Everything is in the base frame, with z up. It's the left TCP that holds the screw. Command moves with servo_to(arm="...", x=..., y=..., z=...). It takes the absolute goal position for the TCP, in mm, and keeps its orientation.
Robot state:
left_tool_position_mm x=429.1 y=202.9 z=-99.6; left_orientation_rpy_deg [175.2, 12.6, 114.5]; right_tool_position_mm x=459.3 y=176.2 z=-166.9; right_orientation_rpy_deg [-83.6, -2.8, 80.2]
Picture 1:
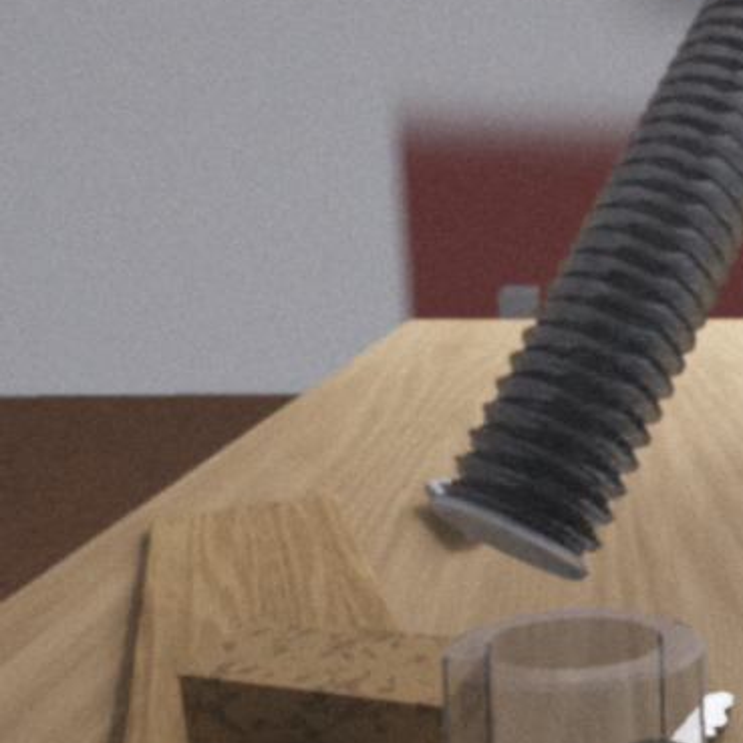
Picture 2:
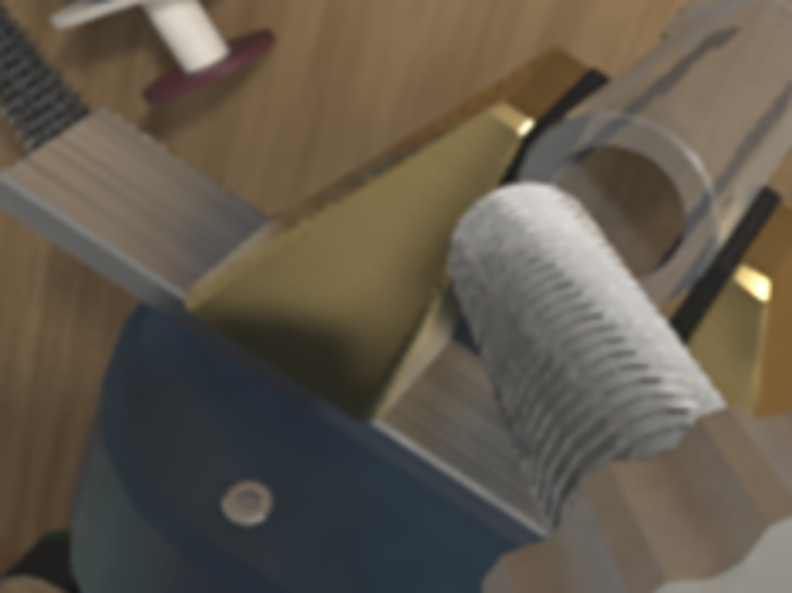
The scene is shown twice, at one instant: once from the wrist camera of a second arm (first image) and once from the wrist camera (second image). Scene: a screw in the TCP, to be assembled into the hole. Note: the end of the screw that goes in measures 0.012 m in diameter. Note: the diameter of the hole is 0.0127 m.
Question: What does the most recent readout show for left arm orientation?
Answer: [175.2, 12.6, 114.5]
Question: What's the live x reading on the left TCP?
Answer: 429.1
